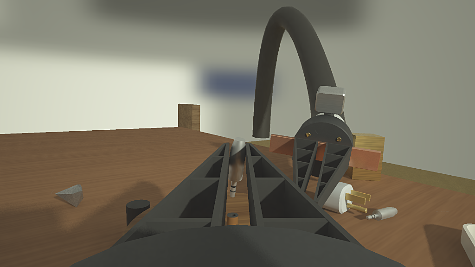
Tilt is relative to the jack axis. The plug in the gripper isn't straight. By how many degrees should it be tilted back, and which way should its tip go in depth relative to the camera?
14°, tip toward the camera

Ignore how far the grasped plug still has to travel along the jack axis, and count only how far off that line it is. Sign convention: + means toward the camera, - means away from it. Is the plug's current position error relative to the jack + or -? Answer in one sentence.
The error is -.

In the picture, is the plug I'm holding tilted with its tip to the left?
Yes
